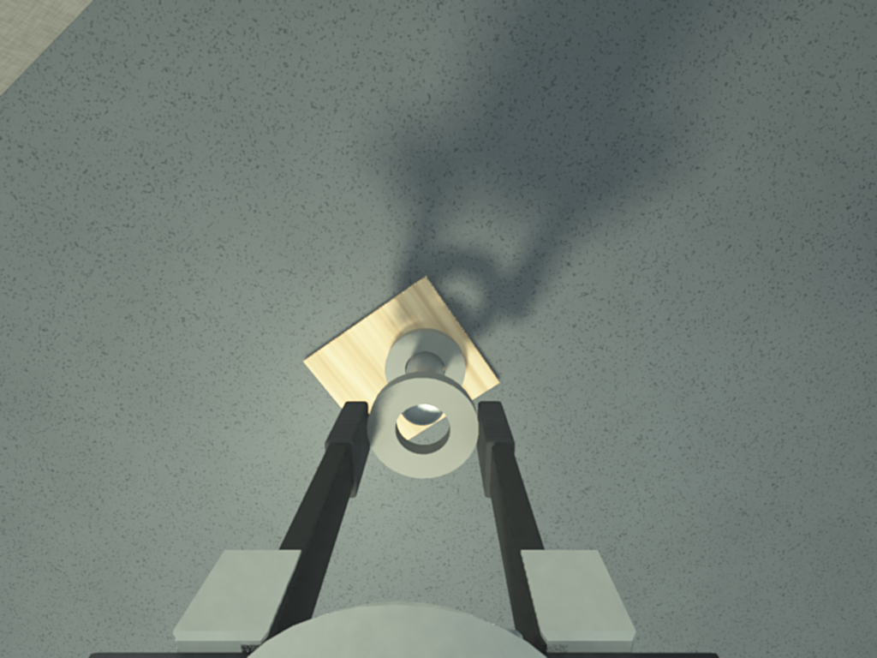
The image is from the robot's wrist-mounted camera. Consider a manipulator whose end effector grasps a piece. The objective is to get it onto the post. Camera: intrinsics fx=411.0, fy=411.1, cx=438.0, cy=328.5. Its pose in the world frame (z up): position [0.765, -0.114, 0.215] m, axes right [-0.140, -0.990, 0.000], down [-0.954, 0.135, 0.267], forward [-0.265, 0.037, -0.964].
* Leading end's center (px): [423, 421]
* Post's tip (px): [421, 406]
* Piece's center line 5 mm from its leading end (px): [423, 427]
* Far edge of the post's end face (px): [420, 424]
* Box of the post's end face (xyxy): [402, 389, 440, 424]
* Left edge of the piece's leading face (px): [370, 417]
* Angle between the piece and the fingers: 0 degrees
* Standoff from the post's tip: 12 mm
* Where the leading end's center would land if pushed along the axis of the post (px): [424, 407]
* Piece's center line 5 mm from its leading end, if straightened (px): [423, 427]
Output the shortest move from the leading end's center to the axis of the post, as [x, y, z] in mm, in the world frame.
[0.5, 1.0, 0.0]
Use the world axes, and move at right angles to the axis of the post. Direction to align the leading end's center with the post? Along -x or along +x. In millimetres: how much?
1 mm +x
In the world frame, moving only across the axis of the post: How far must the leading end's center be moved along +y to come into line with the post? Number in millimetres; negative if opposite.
1
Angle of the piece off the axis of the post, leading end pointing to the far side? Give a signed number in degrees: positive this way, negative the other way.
0
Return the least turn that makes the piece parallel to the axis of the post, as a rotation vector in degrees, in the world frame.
[0, 0, 0]
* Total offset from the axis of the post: 1 mm
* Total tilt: 0 degrees
